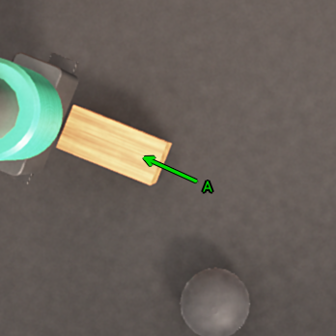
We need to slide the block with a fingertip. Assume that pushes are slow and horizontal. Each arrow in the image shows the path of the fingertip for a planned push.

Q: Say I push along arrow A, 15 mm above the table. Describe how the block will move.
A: It slides along with almost no turn.

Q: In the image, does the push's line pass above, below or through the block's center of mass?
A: Through it

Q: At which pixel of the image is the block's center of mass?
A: [116, 145]

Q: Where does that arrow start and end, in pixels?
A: From [195, 181] to [145, 158]
